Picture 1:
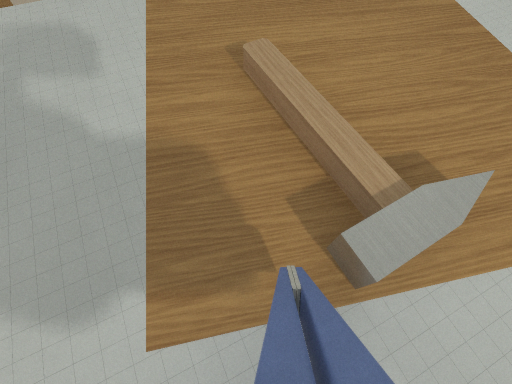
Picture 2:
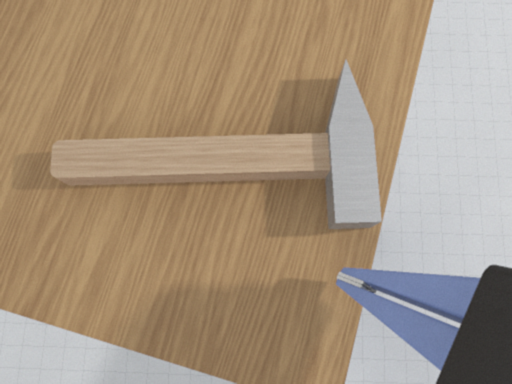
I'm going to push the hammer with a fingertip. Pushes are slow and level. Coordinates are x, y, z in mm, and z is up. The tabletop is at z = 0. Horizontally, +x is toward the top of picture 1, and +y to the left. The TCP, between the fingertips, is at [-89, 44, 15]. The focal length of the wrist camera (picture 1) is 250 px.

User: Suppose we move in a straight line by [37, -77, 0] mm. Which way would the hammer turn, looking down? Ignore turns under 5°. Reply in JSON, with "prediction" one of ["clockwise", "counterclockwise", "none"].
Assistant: {"prediction": "counterclockwise"}
